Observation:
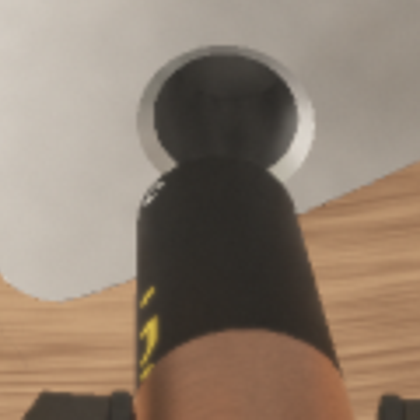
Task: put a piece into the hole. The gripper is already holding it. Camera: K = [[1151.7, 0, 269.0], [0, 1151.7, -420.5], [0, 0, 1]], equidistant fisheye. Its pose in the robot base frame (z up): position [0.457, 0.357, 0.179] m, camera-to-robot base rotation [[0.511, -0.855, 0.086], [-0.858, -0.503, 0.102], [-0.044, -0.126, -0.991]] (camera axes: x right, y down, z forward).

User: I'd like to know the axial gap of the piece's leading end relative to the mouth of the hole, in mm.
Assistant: 18.9
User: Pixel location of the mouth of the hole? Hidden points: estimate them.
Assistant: (225, 125)
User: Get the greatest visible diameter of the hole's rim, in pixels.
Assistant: 147
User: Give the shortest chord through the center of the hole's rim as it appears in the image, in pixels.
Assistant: 127
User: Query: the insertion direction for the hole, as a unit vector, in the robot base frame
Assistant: [0.06, 0.09, -0.99]
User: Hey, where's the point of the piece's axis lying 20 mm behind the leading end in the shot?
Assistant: (228, 311)
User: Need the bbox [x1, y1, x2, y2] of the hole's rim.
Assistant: [152, 59, 298, 187]
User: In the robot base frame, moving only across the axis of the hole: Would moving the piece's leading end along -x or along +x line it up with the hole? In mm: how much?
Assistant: 3.8 mm +x
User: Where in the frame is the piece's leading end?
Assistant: (217, 223)
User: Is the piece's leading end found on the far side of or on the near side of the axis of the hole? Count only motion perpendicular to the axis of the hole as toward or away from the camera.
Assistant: far side
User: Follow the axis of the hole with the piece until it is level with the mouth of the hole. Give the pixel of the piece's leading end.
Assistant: (222, 153)
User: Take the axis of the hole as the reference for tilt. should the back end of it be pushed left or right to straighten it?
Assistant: left
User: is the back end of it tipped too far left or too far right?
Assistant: right
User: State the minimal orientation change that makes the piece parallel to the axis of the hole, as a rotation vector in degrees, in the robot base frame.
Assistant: [-3, -5, -1]
